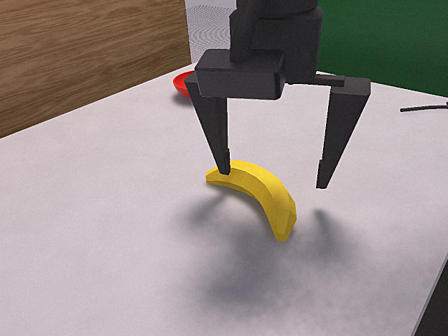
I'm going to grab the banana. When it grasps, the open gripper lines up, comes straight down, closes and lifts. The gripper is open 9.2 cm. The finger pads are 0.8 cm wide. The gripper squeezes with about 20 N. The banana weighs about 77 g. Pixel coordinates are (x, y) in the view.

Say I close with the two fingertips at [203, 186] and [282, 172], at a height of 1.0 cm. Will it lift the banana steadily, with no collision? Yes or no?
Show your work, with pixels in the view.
Way in: clear.
The fingers overlap it by 2.0 cm from their tips.
Width at the pads: 4.6 cm
Once gripped, the pads press on it about 10° from head-on.
Weight: about 77 g
Center of mass: [257, 188], 2.7 cm horizontally from the middle of where it's gripped
The pads can hold that.
Answer: Yes
